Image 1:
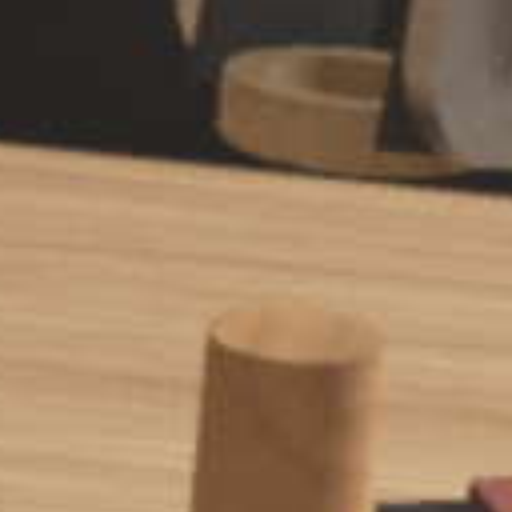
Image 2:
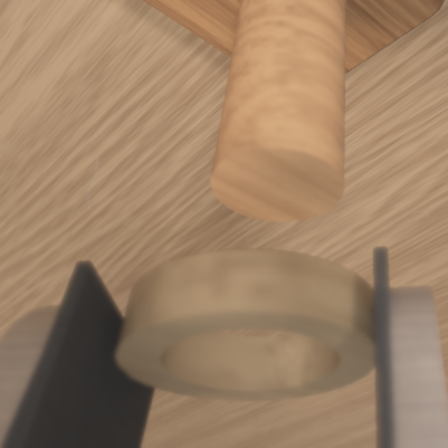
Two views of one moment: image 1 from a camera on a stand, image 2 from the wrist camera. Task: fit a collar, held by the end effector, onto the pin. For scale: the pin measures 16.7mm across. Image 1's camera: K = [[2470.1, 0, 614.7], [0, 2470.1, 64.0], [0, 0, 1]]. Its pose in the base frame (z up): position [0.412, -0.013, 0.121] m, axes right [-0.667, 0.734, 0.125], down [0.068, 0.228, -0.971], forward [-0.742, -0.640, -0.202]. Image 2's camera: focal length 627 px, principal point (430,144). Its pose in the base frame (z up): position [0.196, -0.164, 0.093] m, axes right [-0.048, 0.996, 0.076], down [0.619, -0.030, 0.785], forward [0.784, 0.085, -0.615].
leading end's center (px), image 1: (353,140)
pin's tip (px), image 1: (297,332)
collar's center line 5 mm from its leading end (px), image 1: (358,88)
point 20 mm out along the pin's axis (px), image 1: (319,124)
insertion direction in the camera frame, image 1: [-0.13, 0.97, 0.20]
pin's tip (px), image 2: (278,187)
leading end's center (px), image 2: (258,305)
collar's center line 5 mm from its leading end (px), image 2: (254,352)
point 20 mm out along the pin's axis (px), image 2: (265,340)
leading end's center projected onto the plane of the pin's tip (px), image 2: (272,166)
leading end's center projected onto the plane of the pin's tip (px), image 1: (333,324)
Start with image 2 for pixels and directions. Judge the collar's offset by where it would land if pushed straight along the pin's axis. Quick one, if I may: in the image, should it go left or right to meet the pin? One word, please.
right
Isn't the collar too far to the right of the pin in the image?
No
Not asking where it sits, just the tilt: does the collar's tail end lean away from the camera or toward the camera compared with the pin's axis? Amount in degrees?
0°
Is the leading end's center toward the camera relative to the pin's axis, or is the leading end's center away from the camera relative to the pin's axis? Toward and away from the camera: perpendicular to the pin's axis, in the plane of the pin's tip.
toward
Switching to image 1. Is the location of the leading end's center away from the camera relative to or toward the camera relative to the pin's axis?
away
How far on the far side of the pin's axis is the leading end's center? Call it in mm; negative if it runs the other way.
3
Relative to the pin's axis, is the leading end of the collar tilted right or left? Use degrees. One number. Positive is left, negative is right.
0
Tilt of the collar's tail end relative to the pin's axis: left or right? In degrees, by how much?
0°
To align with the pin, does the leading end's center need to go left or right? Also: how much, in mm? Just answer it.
3 mm left
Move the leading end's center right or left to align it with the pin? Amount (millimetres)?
3 mm left
